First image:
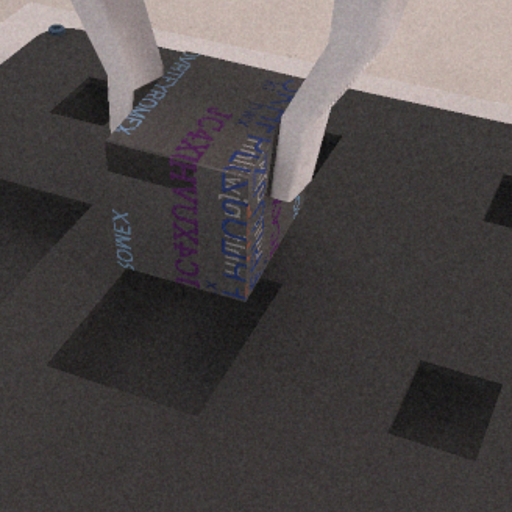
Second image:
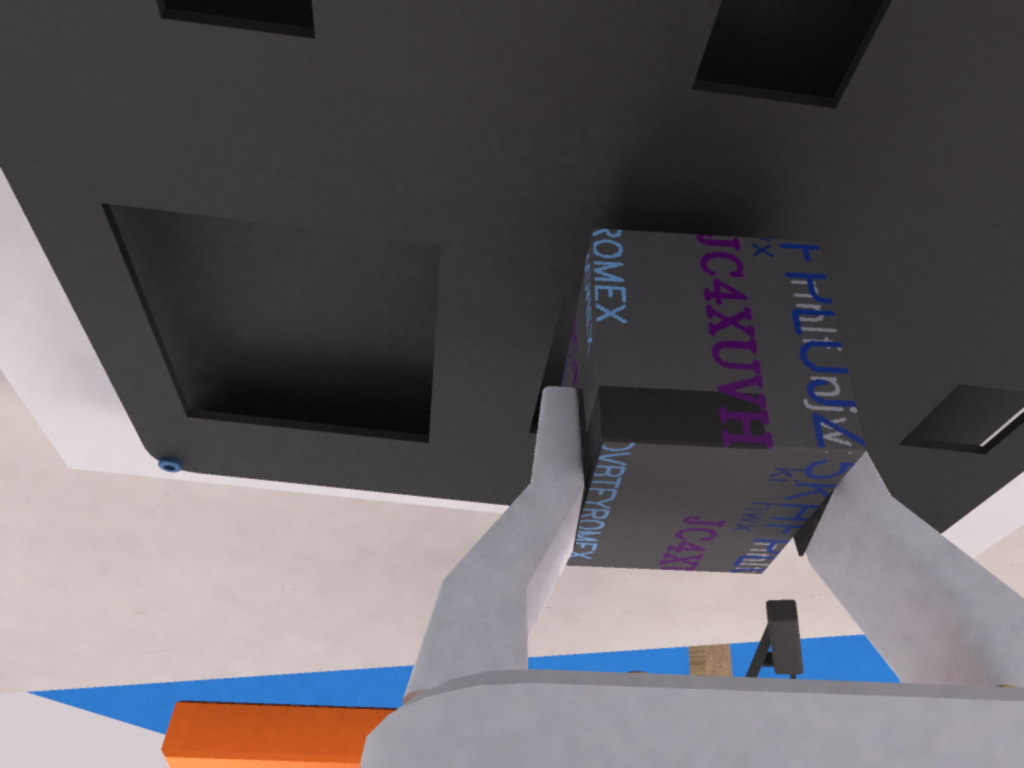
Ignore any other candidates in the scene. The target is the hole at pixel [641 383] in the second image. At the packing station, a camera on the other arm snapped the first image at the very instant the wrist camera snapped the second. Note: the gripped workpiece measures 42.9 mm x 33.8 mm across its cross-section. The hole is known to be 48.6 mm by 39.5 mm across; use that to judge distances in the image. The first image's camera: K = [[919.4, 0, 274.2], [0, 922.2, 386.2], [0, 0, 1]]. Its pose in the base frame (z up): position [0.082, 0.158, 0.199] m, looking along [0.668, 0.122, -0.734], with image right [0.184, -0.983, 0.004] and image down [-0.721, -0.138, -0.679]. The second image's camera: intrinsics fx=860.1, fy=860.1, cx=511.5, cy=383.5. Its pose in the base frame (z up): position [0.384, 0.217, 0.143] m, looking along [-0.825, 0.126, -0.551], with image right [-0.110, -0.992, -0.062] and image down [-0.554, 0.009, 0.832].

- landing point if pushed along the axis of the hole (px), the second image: (672, 292)
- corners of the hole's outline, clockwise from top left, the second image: (563, 296), (781, 322), (701, 451), (528, 432)
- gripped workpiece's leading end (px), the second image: (674, 320)
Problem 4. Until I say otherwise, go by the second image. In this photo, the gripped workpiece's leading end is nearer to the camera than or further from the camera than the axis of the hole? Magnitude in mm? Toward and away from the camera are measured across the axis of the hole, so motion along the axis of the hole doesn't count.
28 mm nearer
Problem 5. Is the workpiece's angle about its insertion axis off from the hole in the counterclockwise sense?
Yes.
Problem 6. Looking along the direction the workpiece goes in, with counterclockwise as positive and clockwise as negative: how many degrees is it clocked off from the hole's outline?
3°
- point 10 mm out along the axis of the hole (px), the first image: (166, 291)
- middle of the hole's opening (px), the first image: (169, 322)
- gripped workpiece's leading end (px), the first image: (215, 233)
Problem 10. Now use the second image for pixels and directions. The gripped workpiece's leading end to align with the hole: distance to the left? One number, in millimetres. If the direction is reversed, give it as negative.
6
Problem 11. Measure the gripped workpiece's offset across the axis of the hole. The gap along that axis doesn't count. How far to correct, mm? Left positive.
6 mm
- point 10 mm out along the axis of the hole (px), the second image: (642, 426)
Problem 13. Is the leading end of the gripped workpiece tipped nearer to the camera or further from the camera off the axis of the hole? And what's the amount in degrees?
1 degree nearer
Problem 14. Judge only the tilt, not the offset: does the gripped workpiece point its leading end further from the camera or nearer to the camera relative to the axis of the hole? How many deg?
1 degree nearer
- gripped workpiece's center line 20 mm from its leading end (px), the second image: (684, 422)
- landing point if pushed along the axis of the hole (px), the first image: (216, 252)
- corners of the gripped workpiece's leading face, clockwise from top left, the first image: (189, 172), (304, 202), (245, 303), (118, 266)
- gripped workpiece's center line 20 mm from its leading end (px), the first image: (214, 167)
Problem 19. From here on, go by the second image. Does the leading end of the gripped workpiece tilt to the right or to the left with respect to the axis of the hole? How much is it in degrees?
2 degrees left
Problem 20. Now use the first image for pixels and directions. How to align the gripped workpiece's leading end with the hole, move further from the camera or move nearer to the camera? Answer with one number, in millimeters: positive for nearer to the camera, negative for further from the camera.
26
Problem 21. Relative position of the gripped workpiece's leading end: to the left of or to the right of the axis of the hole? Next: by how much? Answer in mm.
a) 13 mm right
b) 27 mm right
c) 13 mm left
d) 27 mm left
a
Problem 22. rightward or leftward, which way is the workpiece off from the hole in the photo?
rightward
